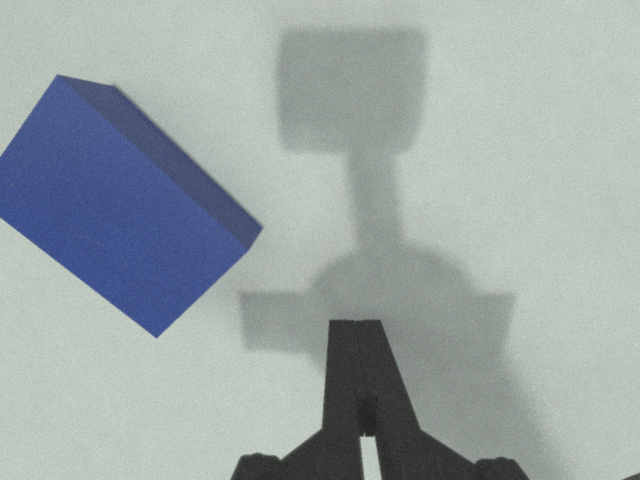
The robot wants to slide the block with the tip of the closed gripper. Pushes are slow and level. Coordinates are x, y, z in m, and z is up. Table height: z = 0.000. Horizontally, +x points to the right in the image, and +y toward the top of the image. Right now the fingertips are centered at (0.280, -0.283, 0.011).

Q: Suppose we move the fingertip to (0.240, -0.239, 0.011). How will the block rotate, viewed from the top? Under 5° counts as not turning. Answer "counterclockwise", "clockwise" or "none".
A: counterclockwise
